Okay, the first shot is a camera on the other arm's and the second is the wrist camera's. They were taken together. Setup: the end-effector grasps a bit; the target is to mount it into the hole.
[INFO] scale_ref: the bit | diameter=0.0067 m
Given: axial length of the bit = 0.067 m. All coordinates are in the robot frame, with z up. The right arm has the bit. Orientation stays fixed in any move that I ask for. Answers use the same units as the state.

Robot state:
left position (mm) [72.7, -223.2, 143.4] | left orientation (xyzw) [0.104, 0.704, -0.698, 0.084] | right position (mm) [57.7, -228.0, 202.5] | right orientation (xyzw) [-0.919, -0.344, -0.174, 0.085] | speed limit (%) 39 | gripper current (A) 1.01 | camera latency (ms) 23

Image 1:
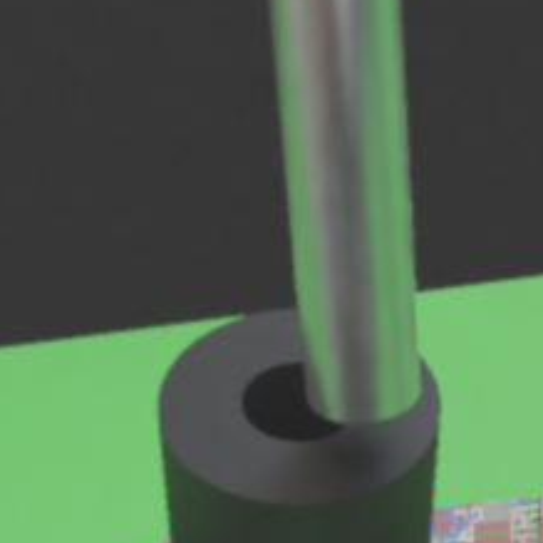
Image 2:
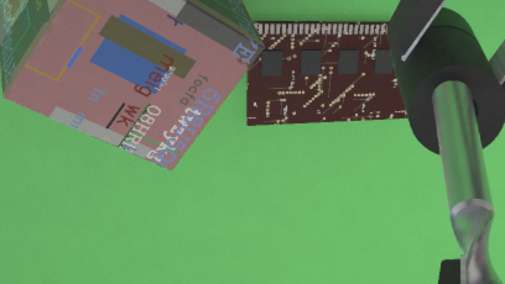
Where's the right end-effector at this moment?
[57.7, -228.0, 202.5]

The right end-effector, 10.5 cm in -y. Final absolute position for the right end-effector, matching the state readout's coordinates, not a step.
[57.7, -333.0, 202.5]
